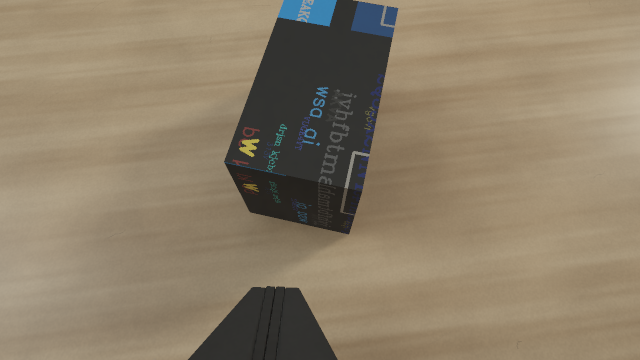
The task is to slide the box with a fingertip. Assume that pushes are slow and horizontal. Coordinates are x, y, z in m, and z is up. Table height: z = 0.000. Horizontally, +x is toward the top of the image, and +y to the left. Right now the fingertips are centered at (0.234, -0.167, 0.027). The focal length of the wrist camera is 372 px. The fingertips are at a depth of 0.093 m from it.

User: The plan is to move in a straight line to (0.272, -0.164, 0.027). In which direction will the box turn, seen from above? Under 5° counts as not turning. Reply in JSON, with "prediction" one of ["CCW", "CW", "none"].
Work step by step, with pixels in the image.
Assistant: The push goes from (276, 306) to (271, 171).
In the image, it goes mostly up.
The center of mass is at (319, 116). Projected to the push's height, it's at (319, 103).
The push's line passes left of the center of mass.
Pushing up, left of the center of mass, turns it clockwise.
Answer: {"prediction": "CW"}
